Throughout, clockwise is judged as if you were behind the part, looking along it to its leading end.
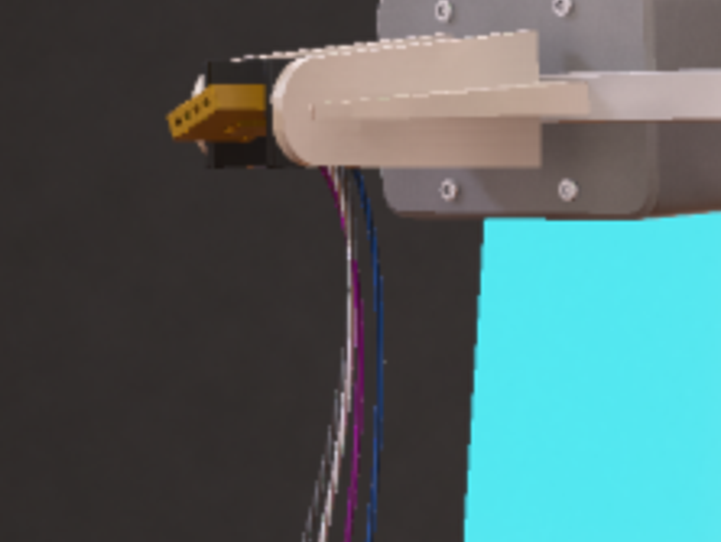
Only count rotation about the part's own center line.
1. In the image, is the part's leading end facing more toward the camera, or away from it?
toward
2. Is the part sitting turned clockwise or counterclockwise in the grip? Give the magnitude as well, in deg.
clockwise, 24.0°
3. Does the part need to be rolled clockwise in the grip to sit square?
no
